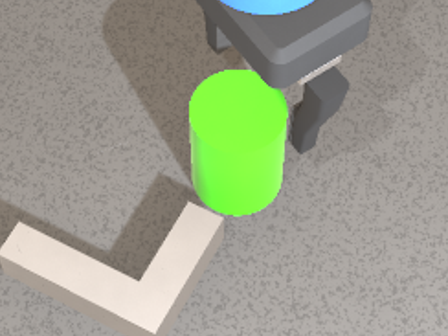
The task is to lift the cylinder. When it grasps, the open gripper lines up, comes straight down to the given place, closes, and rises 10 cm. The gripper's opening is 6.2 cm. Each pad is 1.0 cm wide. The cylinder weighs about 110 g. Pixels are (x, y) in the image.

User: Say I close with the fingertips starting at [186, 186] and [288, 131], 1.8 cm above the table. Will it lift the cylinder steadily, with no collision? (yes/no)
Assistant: yes
